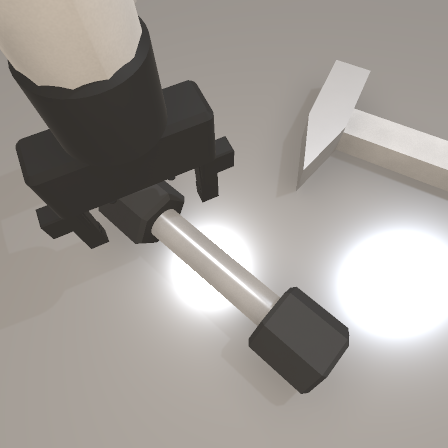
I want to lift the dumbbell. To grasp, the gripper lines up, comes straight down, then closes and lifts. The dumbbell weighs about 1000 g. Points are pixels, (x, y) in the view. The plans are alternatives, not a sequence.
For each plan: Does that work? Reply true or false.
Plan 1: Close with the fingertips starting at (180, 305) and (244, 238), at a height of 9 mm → true
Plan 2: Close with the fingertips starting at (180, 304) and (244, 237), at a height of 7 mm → true
